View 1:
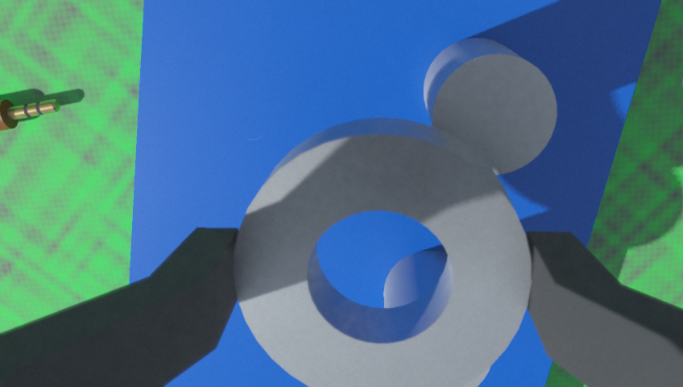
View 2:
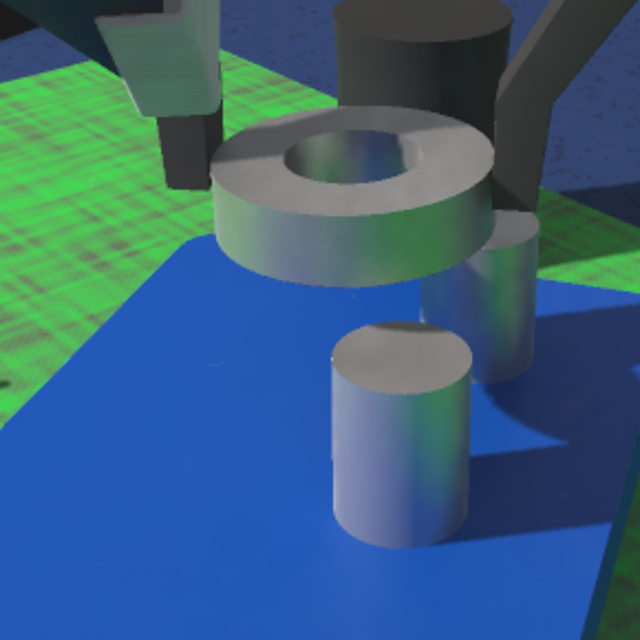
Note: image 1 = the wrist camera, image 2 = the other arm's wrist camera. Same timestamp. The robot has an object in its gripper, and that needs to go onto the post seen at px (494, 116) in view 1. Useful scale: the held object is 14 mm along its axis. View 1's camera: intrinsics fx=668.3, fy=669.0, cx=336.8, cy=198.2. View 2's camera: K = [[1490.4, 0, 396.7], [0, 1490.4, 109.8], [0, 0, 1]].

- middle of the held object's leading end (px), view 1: (381, 249)
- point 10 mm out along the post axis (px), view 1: (502, 127)
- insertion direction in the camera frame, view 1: [0.06, -0.33, 0.94]
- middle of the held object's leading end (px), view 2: (355, 223)
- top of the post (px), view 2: (480, 222)
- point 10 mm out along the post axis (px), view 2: (481, 177)
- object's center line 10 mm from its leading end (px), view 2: (353, 174)
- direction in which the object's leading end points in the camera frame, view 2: [0.03, 0.93, 0.36]
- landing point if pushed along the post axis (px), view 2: (355, 270)
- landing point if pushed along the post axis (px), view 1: (381, 230)
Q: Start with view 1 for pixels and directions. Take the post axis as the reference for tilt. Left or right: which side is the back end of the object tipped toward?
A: Left
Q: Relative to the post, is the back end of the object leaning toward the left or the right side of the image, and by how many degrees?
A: Toward the left side, 2 degrees
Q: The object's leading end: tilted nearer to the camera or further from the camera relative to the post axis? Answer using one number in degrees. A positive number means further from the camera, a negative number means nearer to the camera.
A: 1
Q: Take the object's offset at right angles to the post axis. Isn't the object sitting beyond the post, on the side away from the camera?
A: Yes
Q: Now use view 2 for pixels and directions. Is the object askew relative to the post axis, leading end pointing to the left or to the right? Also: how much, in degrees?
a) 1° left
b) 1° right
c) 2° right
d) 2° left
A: c
